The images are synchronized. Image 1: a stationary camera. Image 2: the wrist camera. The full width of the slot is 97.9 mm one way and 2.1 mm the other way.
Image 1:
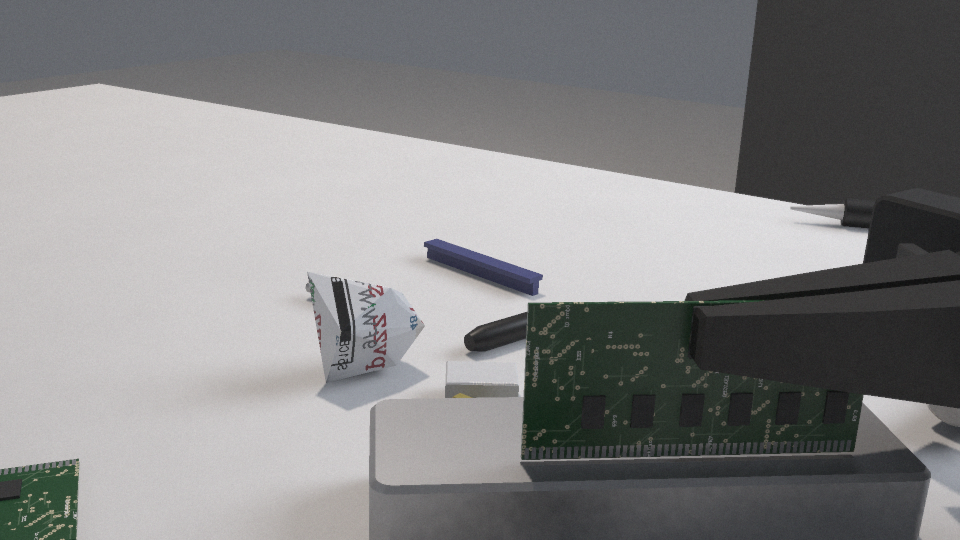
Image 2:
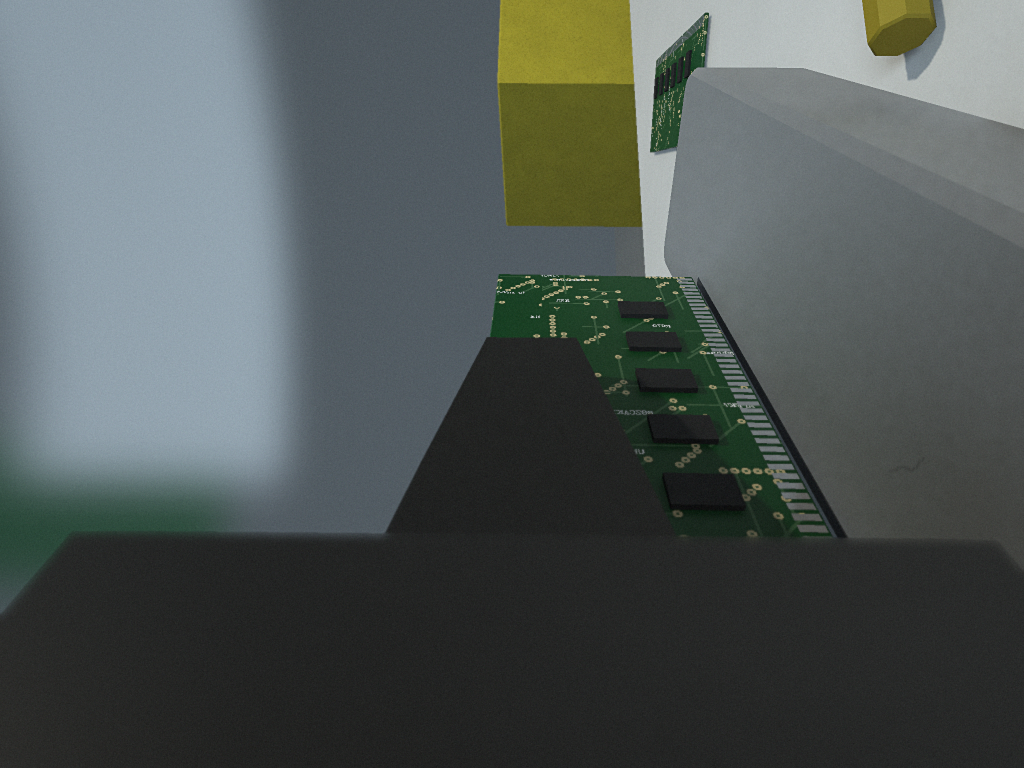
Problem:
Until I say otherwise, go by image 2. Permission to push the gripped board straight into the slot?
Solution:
Yes. It's lined up and straight, so push it straight in.
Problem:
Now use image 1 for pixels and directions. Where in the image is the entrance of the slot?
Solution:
(689, 459)
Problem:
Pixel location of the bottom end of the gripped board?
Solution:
(689, 454)
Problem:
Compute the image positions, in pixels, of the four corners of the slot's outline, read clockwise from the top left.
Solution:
(527, 461), (844, 454), (847, 458), (528, 465)
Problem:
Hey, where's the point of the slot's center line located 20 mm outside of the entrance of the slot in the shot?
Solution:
(696, 397)
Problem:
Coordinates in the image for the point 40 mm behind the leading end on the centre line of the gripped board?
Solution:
(703, 325)
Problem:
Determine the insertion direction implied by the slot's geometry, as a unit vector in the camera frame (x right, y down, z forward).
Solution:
[-0.03, 0.94, 0.33]
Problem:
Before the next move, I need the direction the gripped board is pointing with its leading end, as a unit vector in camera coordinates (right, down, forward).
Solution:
[-0.03, 0.94, 0.33]
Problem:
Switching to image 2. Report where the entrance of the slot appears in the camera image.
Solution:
(760, 392)
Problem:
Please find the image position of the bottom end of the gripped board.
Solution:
(752, 392)
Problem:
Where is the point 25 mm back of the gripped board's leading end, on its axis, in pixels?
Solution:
(608, 389)
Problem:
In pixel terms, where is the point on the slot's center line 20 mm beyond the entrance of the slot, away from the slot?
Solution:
(645, 391)
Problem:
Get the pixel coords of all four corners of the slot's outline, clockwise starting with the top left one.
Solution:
(700, 280), (899, 626), (893, 638), (698, 287)
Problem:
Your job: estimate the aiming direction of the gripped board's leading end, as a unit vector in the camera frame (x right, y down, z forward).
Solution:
[1.00, 0.02, -0.01]
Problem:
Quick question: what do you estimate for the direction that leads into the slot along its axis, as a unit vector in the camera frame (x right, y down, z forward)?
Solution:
[1.00, 0.01, -0.01]
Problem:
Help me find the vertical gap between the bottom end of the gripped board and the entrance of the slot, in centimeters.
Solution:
0.2 cm
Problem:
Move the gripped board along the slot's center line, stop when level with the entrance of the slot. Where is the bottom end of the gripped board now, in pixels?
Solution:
(760, 392)
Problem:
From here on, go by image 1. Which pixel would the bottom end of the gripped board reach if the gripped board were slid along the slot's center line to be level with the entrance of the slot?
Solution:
(689, 459)
